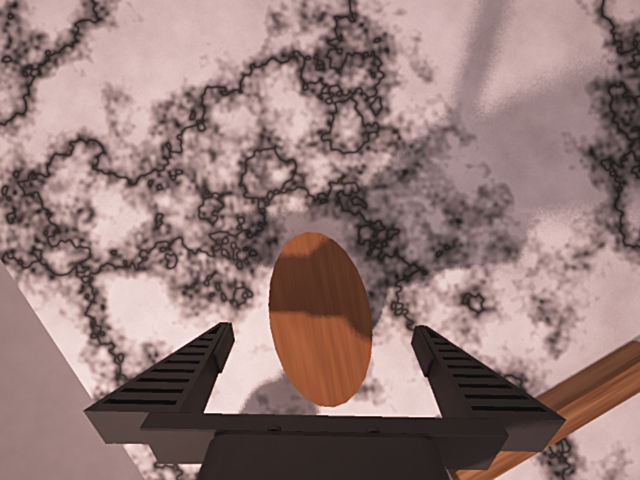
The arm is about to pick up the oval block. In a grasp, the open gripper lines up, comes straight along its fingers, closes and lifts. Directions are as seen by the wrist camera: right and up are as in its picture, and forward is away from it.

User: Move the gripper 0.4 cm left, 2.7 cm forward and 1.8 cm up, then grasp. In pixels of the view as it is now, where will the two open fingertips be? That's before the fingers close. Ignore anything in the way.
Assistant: [242, 290] and [391, 292]

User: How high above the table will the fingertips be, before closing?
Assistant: 2.3 cm

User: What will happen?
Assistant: It's held firmly, and lifts cleanly.

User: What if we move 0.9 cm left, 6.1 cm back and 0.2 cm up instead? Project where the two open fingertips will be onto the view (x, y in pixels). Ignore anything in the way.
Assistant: [138, 398] and [458, 404]

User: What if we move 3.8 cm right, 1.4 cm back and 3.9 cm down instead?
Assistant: [298, 417] and [496, 421]

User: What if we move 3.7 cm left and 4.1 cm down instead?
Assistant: [169, 402] and [348, 405]
